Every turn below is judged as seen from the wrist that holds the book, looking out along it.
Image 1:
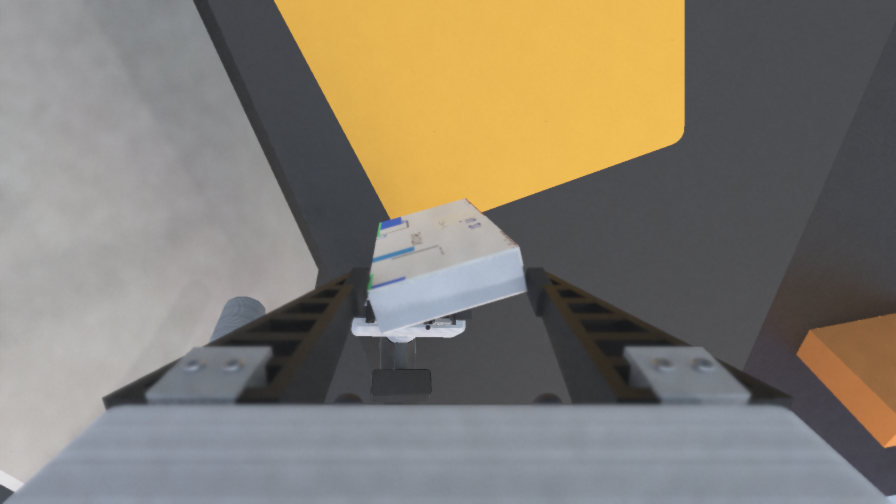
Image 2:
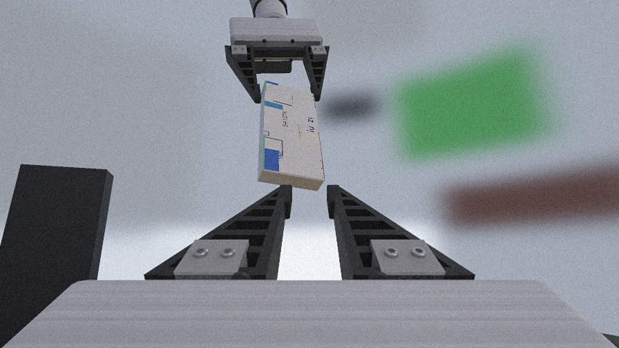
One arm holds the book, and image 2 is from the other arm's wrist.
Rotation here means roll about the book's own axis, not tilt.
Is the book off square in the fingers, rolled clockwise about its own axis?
no
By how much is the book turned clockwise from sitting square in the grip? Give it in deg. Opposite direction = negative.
-15.0
